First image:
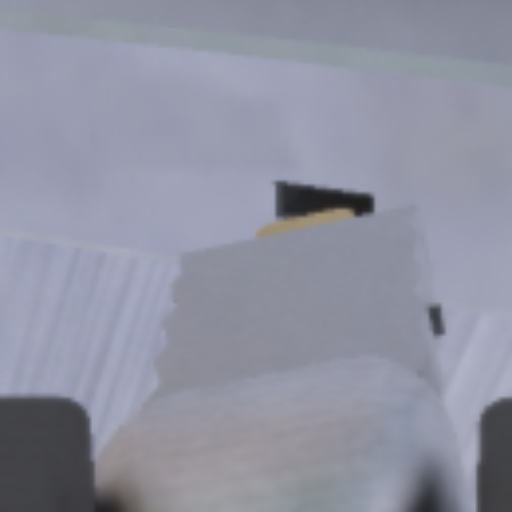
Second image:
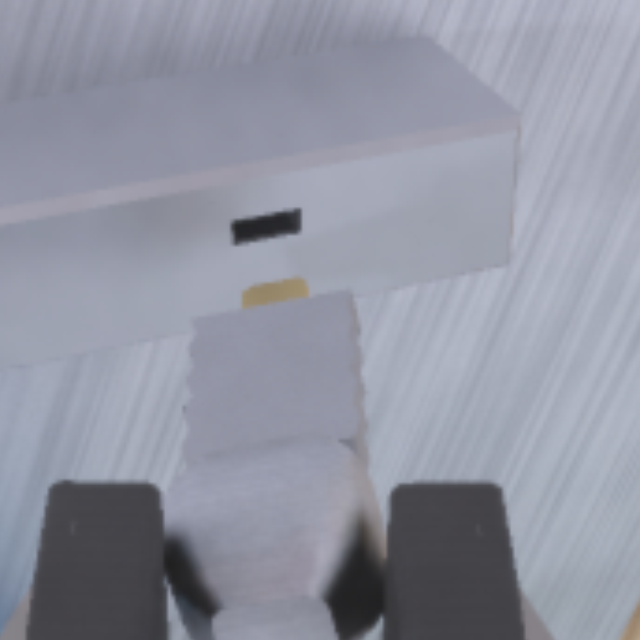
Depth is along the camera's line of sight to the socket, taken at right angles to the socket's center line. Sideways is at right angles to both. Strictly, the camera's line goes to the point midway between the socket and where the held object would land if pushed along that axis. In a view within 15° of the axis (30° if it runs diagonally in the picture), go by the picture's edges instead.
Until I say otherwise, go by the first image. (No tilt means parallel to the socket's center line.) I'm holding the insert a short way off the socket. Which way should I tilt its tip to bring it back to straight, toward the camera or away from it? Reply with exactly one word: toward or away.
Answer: toward
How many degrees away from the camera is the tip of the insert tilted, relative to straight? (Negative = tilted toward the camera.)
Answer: 15.9°
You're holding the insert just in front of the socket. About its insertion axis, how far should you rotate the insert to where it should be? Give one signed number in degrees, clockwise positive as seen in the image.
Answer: +12.8°
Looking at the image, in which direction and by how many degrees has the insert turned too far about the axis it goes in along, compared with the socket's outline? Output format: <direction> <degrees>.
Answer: counterclockwise 12.8
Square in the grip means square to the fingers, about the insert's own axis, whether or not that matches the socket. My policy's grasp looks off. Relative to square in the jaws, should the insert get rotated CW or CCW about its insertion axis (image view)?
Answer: CW
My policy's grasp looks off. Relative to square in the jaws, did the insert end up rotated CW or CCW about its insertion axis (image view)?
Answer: CCW
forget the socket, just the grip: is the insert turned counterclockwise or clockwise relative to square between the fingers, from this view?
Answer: counterclockwise
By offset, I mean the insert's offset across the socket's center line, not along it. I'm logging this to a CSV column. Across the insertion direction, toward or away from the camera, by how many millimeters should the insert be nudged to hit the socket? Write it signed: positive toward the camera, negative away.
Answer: -3.5
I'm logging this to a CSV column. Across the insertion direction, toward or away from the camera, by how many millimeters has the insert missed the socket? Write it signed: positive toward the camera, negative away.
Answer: 3.5
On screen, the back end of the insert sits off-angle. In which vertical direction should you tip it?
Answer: Up
